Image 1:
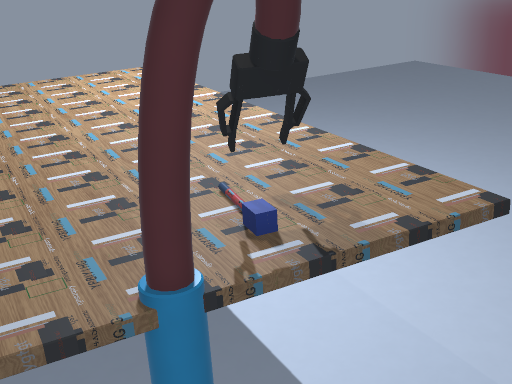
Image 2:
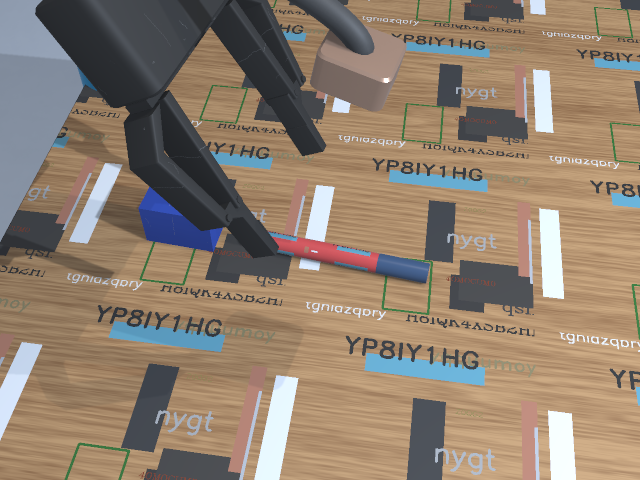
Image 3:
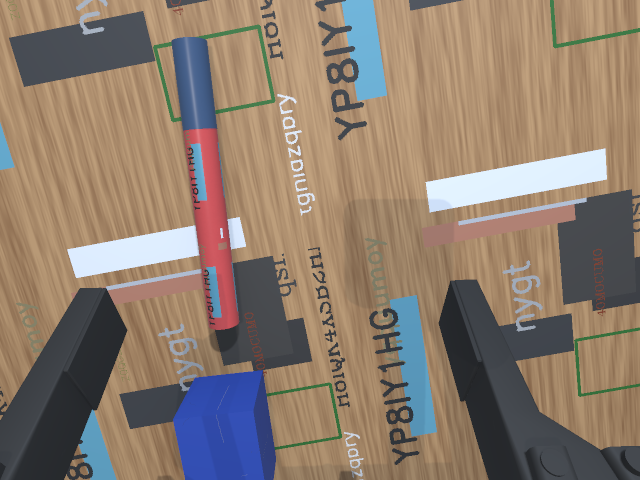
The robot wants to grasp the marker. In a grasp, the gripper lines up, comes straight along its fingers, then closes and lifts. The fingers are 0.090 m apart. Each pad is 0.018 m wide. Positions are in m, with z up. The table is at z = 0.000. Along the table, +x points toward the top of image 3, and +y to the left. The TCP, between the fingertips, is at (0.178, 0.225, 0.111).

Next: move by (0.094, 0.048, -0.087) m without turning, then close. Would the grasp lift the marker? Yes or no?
No
